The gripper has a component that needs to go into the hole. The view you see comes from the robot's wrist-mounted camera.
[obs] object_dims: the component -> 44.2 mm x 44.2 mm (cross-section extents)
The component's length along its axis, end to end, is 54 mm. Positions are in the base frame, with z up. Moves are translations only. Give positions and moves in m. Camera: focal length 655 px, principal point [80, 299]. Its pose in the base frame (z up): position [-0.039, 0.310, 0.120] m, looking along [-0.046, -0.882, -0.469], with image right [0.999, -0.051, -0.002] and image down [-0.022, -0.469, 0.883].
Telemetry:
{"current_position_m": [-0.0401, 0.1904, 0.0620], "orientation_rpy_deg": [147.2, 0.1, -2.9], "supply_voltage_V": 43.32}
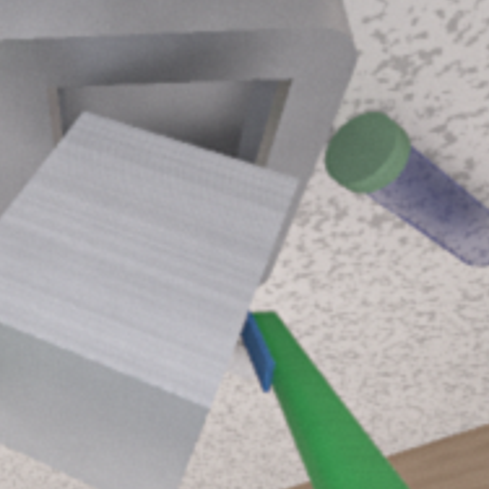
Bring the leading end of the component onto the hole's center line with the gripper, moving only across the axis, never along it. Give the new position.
[-0.0411, 0.1900, 0.0620]

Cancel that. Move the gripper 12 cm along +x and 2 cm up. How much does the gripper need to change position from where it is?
[0.1200, 0.0000, 0.0200]
